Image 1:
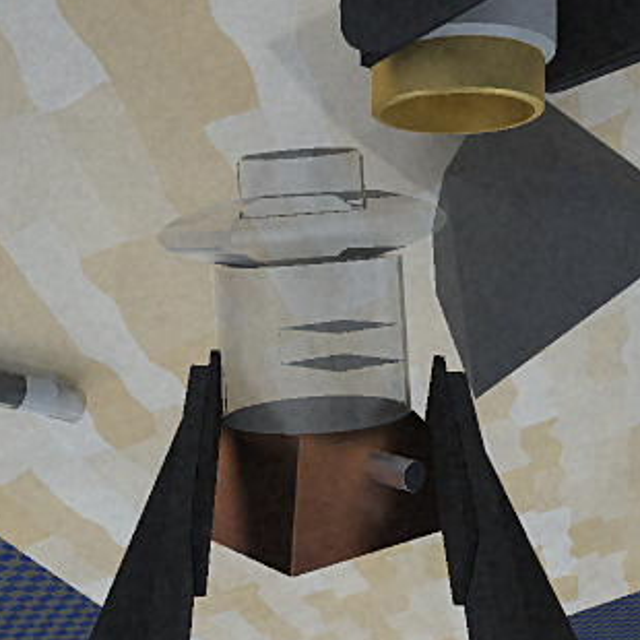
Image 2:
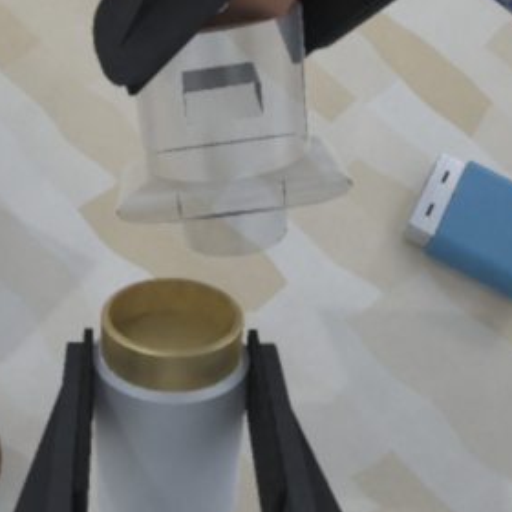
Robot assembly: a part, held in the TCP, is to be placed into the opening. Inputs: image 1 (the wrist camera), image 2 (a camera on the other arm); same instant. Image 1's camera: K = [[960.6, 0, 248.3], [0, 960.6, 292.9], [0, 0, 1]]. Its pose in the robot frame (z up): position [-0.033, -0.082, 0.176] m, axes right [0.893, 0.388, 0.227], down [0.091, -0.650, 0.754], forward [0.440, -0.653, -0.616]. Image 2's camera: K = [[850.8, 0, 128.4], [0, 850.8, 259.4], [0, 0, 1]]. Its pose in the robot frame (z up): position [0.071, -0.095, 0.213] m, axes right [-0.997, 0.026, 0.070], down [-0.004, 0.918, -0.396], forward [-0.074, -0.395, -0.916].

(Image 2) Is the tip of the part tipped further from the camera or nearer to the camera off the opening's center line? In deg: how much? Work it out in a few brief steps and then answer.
If it were straight, the part would be seen about 63° from end-on
It's seen about 66° from end-on
Its rear end leans 66 - 63 = 3° further from the camera, so its tip points nearer to the camera
=> nearer, 3°

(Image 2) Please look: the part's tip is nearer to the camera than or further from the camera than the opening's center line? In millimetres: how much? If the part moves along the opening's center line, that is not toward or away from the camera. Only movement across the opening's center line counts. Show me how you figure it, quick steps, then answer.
Image 2: tip at [235, 235], opening at [172, 312]
Image 1: tip at [298, 153], opening at [456, 114]
Let g be the gap along the axis, d the offset away from image 2's camera, and s the offset to the right in image 2
s ≈ 10.4 mm
In image 2 it looks 15.2 mm out along the axis: 0.84 g + 0.54 d - 0.02 s = 15.2
In image 1 it looks -24.1 mm across the axis (right is positive): -0.75 d - 0.67 s = -24.1
Solving: g = 3.7 mm, d = 22.8 mm
=> further, 22.8 mm
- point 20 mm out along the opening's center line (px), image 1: [455, 252]
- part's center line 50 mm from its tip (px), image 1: [320, 468]
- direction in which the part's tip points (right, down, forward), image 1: [-0.07, -1.00, -0.07]
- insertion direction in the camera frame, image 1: [0.03, -1.00, 0.08]
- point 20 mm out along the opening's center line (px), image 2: [176, 206]
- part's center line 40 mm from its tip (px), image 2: [211, 21]
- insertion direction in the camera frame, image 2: [-0.01, 0.87, 0.49]
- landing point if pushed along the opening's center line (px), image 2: [234, 251]
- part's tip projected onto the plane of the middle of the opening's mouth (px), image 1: [299, 131]
